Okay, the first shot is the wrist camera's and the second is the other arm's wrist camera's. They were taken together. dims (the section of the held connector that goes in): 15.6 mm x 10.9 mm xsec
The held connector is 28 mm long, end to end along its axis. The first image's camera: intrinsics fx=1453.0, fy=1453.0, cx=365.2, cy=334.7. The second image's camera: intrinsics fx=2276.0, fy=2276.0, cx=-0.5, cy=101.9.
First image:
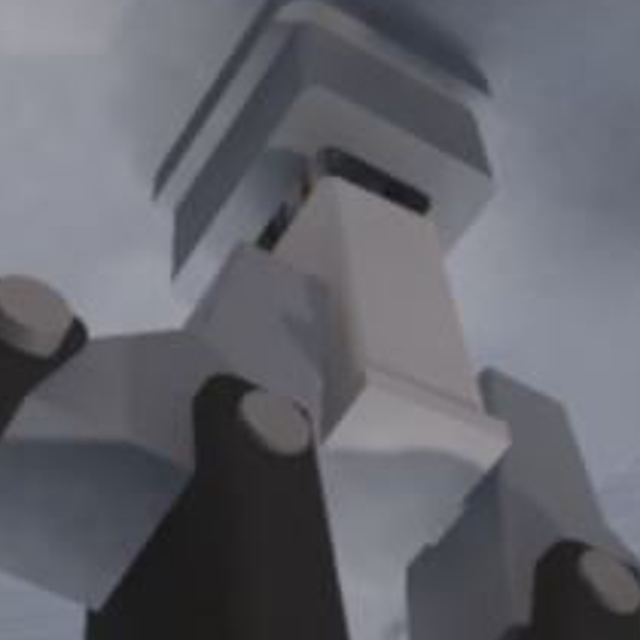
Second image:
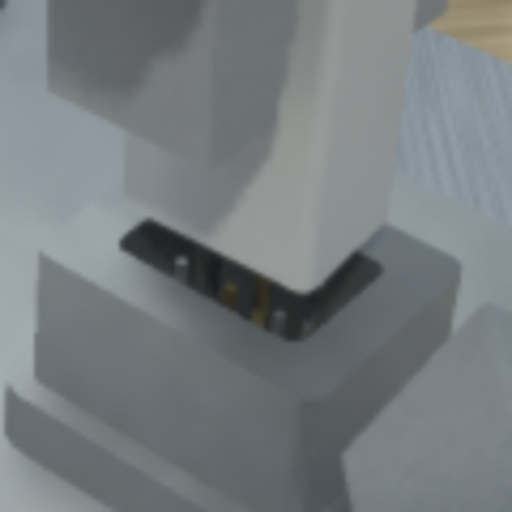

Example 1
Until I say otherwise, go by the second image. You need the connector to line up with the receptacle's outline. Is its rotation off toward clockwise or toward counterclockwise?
It's off toward counterclockwise.
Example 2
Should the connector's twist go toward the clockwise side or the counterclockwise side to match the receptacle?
clockwise
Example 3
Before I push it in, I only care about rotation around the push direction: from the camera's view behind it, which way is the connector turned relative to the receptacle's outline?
Counterclockwise
